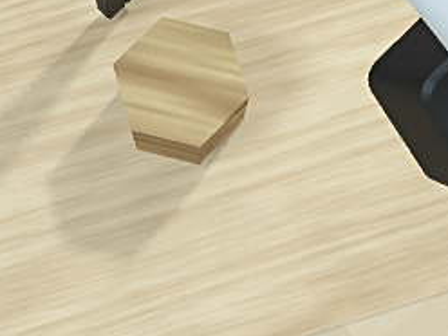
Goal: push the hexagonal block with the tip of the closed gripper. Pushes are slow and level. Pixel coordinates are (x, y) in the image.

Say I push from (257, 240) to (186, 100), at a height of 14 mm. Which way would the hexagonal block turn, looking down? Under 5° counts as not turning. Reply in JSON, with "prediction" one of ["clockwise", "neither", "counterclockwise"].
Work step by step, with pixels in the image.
In the image, it goes mostly up.
The center of mass is at (181, 93).
The push's line passes through the center of mass.
Pushing up, through the center of mass, slides it with almost no turn.
Answer: {"prediction": "neither"}
